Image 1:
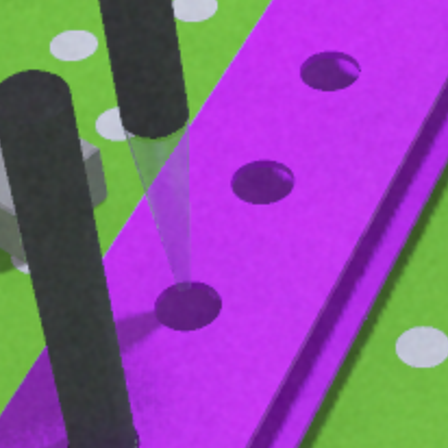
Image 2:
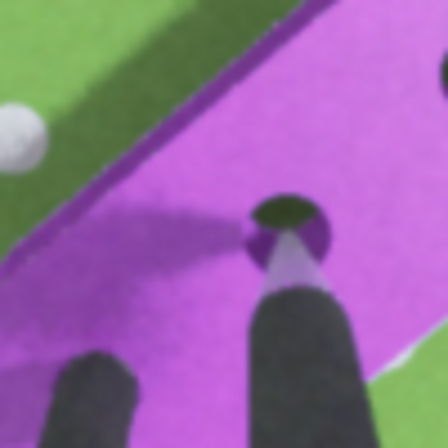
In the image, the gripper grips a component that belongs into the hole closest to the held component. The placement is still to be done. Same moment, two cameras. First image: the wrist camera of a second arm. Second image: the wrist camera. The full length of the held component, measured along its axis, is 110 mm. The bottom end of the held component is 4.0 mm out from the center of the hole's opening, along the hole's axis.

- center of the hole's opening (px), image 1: (187, 306)
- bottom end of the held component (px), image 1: (183, 286)
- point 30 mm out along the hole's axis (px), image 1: (168, 176)
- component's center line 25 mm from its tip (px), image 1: (164, 175)
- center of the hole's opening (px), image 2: (287, 236)
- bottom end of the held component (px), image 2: (288, 239)
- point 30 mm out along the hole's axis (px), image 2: (296, 317)
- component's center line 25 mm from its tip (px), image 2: (295, 299)
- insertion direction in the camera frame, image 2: [0.01, -0.16, 0.99]
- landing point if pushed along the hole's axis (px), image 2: (287, 230)
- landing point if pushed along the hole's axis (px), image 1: (186, 303)

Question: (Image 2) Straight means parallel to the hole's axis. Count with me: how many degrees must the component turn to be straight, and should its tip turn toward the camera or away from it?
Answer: 2 degrees, toward the camera.

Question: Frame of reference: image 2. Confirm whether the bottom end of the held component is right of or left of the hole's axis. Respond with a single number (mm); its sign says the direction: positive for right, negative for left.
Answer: 0.1
